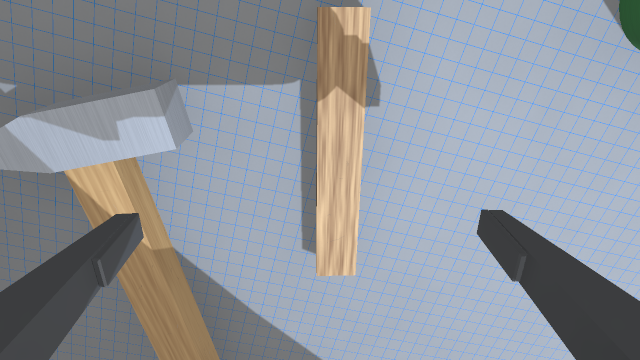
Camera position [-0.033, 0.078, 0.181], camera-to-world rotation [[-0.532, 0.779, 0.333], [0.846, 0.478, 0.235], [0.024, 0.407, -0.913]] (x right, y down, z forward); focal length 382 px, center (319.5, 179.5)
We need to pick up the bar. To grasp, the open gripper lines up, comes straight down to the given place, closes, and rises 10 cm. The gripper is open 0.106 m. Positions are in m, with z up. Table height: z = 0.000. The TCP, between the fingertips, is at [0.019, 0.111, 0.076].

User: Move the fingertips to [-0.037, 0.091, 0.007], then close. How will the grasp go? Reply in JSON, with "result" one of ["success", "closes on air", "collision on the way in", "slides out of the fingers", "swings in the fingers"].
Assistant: {"result": "success"}
